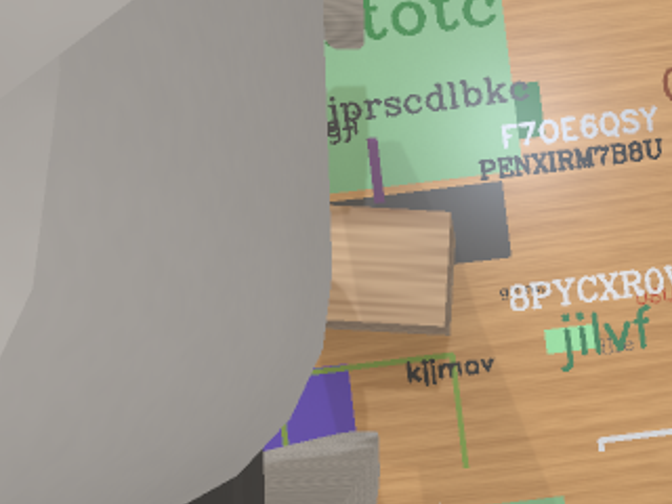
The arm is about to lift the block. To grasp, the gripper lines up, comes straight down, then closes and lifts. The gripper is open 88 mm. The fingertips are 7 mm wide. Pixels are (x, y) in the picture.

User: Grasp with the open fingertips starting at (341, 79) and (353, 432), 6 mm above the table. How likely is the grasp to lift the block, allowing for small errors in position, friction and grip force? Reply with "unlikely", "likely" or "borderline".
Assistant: likely
